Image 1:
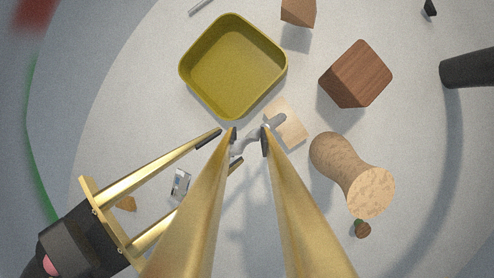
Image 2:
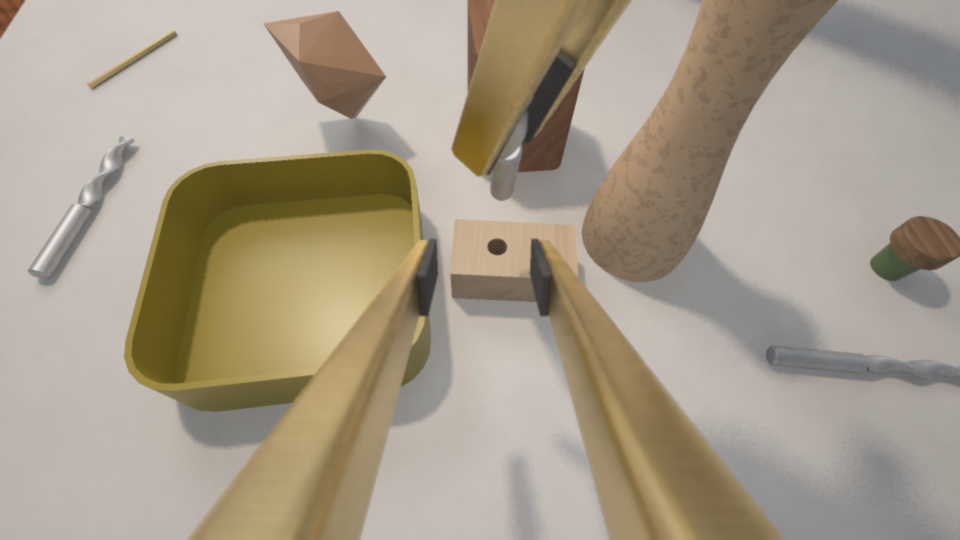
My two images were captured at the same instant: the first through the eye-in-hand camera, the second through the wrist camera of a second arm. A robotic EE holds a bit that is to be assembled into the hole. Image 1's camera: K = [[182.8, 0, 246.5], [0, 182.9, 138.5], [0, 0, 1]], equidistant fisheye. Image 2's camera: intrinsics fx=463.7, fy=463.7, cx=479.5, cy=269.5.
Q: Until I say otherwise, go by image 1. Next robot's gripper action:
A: Swing the bit's back end 18° right and 12° up in the image, pivoting on its leading end. Shift the bit 0.6 mm down in the image. Then slide it straight in.
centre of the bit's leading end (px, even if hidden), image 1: (282, 117)
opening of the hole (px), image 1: (282, 116)
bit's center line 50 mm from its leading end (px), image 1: (258, 133)
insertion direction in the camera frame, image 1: [0.21, -0.14, 0.97]
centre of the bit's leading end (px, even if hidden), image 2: (501, 190)
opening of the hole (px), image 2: (497, 246)
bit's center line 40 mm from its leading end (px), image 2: (507, 148)
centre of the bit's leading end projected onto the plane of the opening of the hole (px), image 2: (496, 246)
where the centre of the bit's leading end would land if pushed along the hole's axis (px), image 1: (282, 116)
